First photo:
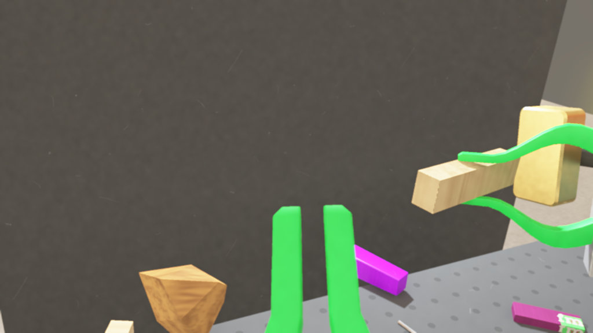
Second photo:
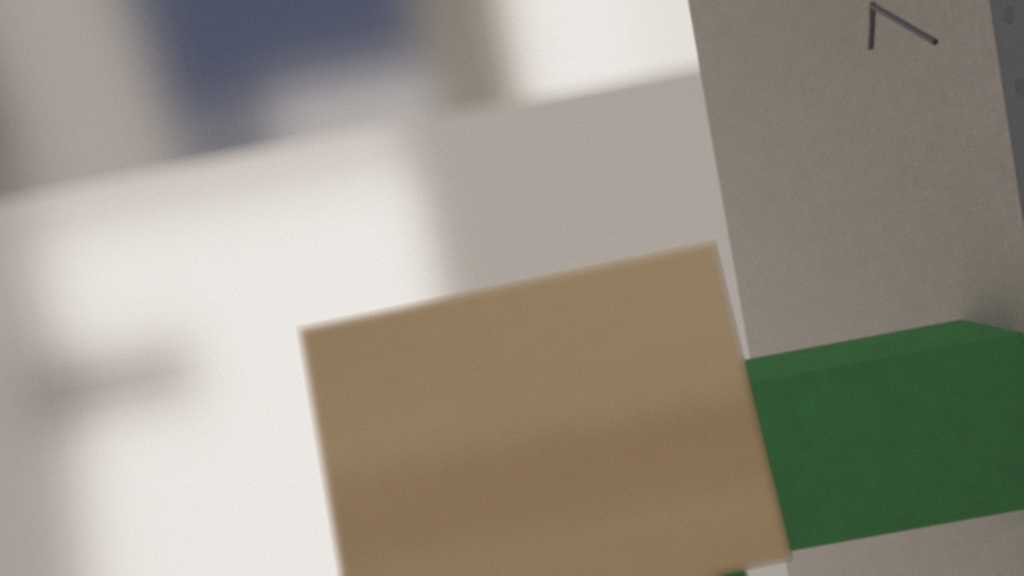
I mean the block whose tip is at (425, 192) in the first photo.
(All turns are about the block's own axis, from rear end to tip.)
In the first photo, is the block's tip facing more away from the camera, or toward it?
toward
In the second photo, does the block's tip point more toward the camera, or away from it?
away
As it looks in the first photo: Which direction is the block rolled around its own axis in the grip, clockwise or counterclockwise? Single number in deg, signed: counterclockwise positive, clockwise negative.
-10
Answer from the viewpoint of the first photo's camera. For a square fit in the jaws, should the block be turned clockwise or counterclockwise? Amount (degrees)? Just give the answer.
counterclockwise, 10°
